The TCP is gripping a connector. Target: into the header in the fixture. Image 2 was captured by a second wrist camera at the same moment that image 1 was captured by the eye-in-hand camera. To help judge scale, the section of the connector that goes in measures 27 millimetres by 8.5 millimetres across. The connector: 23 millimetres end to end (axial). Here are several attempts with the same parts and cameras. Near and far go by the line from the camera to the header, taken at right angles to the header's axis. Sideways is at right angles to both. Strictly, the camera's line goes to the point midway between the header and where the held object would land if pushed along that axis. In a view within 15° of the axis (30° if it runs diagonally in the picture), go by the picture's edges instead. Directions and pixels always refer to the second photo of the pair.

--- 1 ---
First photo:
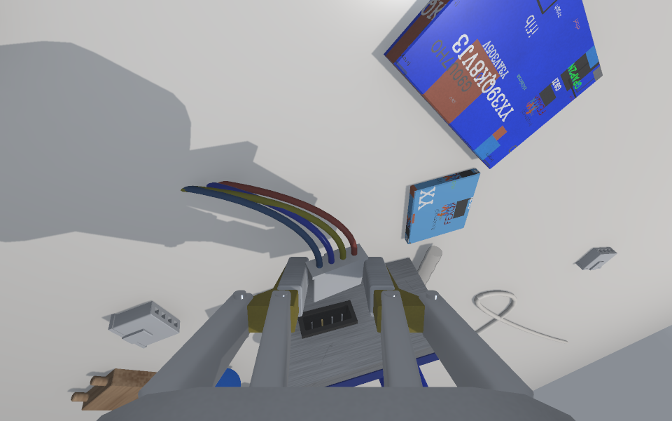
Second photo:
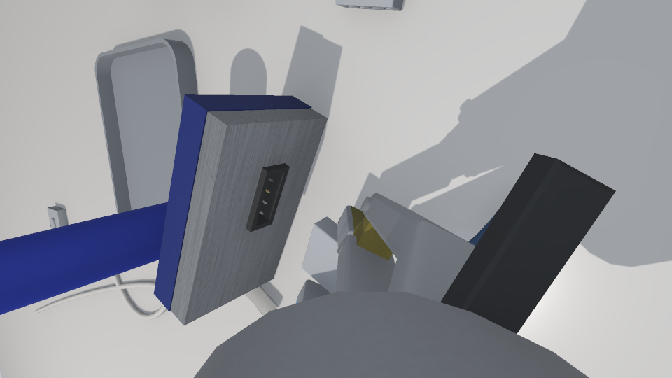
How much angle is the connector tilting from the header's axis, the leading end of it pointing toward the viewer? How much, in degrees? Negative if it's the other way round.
1.3

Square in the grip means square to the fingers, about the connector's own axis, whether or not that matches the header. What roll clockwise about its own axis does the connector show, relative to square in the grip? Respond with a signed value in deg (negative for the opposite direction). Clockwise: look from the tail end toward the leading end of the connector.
-25.8

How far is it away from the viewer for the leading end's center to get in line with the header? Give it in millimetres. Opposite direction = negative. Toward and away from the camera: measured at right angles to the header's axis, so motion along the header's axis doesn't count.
-3.4

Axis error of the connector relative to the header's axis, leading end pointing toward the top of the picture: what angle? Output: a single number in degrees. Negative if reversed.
1.7

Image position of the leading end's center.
[313, 242]

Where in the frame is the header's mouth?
[269, 199]

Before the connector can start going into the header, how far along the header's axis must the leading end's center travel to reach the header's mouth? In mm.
28.6 mm

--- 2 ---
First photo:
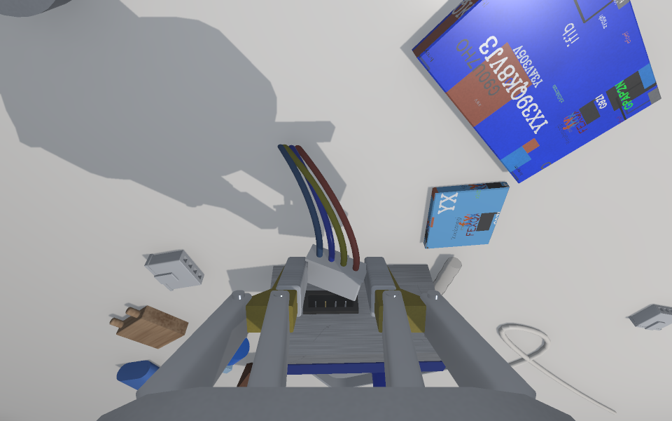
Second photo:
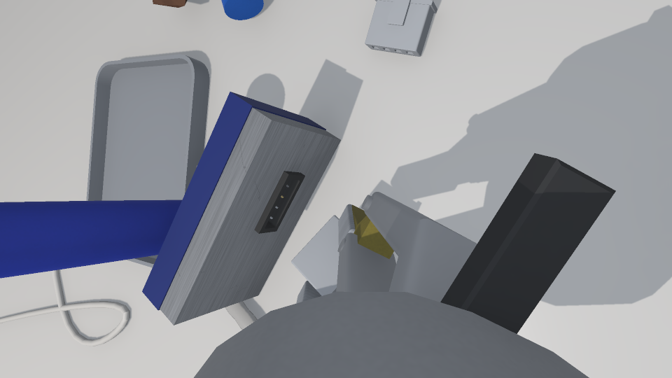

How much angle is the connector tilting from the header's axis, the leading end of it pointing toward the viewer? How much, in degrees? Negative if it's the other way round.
-4.0

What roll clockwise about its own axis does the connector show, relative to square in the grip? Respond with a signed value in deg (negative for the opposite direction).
20.4

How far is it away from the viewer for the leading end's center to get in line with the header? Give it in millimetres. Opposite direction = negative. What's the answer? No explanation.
7.0

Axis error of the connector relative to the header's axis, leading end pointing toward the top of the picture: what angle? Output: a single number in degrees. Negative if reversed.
5.8

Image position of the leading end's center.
[315, 240]

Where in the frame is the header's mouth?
[282, 204]

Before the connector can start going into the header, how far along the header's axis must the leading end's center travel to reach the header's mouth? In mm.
27.7 mm
